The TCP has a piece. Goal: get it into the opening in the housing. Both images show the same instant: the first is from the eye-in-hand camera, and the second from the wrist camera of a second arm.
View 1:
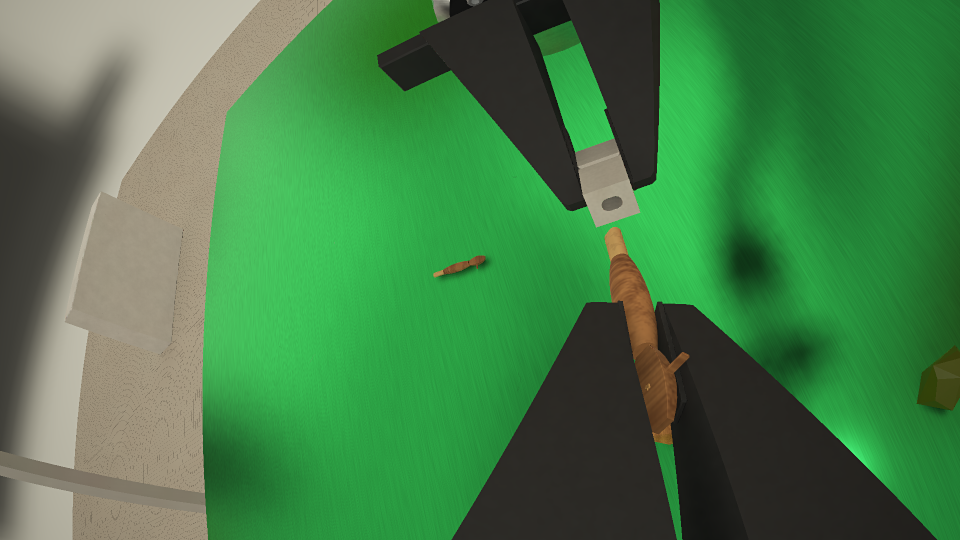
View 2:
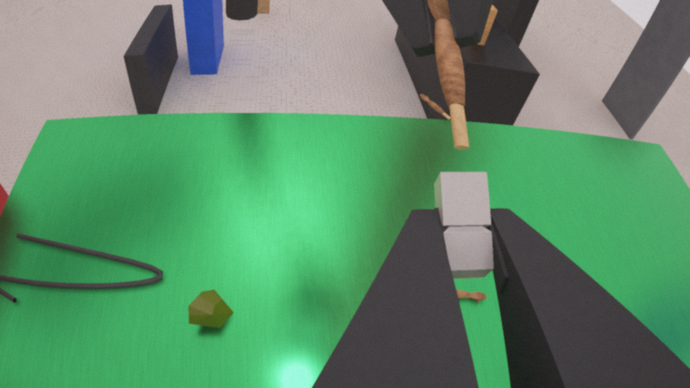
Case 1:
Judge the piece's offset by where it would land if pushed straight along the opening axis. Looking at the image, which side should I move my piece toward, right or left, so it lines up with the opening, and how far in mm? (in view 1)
Right, 2 mm
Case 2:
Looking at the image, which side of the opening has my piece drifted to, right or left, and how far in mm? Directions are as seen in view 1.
Left, 2 mm
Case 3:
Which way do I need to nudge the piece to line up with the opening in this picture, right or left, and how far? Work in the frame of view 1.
Right, 2 mm
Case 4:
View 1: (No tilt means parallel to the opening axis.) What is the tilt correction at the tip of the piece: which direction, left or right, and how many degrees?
Right, 2°
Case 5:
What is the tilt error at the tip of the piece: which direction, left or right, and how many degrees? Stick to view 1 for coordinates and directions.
Left, 2°
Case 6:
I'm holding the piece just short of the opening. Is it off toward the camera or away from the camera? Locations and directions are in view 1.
It's off away from the camera.
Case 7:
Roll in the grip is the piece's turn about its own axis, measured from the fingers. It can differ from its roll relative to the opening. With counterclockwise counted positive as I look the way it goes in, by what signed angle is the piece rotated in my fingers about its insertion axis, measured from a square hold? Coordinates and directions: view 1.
-29°
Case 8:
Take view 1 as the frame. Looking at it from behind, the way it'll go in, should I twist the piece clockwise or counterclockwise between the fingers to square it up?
counterclockwise
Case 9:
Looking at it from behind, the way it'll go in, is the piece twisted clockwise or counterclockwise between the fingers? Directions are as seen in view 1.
clockwise
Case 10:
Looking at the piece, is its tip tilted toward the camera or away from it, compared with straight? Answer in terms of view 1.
away
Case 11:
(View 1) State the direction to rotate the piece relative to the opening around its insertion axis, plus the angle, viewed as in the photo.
clockwise, 37°
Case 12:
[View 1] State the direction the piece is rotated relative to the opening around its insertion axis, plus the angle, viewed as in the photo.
counterclockwise, 37°
